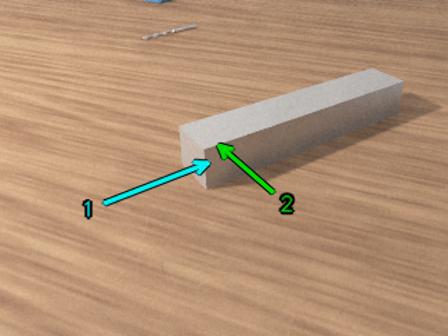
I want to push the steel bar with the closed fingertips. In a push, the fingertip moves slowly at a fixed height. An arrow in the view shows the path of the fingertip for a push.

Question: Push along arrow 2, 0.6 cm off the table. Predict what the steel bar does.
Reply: It slides, and turns clockwise by about 20° (seen from above).
